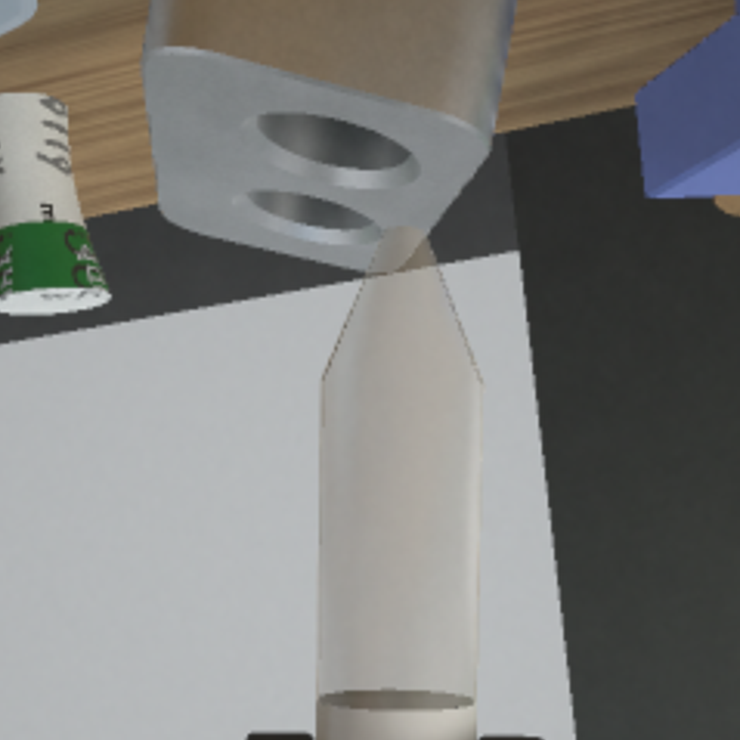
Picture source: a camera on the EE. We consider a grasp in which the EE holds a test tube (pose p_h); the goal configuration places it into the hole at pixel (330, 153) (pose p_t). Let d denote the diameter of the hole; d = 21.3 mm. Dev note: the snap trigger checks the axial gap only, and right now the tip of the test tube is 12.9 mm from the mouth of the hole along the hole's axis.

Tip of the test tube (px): [404, 232]
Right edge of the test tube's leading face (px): [425, 233]
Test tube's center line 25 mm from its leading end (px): [401, 434]
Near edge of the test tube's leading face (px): [406, 226]
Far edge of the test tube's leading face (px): [403, 238]
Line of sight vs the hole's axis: 71 degrees
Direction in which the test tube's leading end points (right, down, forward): [0.02, -1.00, -0.06]
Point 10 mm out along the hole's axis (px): [318, 226]
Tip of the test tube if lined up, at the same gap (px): [314, 247]
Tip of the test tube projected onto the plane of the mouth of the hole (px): [423, 128]
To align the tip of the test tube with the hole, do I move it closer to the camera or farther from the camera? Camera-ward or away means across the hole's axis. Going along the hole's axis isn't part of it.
Farther
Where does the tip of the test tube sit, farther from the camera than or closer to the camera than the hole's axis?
Closer
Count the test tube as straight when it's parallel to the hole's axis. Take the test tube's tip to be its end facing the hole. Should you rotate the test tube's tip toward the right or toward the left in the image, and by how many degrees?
Toward the right, 9°
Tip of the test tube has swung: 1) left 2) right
1
